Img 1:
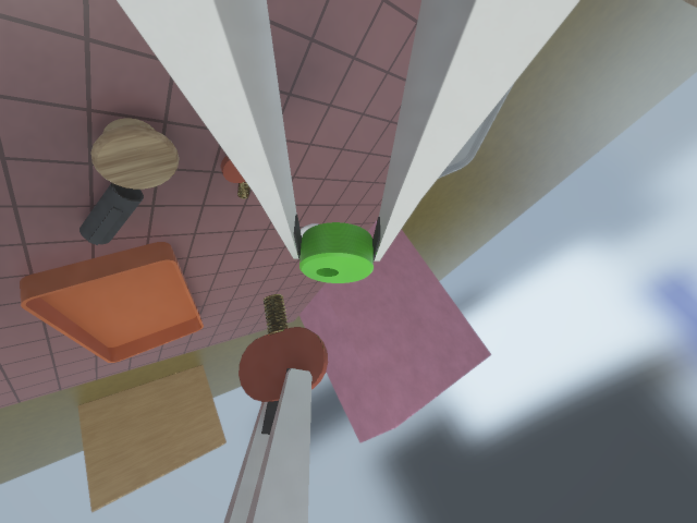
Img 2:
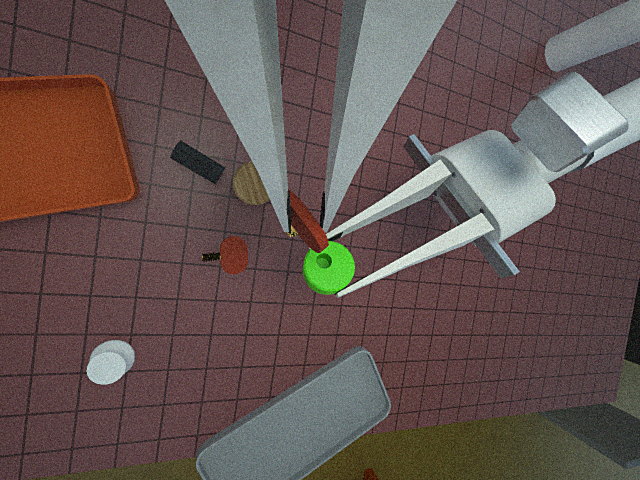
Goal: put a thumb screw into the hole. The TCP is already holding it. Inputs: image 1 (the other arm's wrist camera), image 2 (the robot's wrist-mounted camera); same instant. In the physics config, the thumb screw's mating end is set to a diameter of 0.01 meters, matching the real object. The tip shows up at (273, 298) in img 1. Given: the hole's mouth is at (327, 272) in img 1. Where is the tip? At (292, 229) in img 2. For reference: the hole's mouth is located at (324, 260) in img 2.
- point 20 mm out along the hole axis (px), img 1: (325, 314)
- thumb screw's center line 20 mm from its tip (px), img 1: (279, 338)
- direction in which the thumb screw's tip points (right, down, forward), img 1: [-0.24, -0.86, 0.45]
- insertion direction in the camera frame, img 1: [0.02, -0.89, 0.45]
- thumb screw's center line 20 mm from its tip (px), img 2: (298, 224)
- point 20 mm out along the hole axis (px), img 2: (328, 252)
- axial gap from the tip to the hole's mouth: 9.8 mm
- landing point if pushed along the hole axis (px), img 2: (292, 234)
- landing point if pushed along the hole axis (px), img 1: (275, 279)

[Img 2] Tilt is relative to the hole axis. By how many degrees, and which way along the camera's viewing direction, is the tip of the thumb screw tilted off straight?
10° away from the camera

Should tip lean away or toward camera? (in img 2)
toward

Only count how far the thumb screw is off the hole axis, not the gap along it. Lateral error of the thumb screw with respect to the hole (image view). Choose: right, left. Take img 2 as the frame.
Left

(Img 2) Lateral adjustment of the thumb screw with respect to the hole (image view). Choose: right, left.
Right

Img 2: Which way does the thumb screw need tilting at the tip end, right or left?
Right

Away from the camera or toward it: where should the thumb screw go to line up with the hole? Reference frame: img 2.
Toward it

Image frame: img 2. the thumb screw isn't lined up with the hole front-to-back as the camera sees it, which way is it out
back, away from the camera
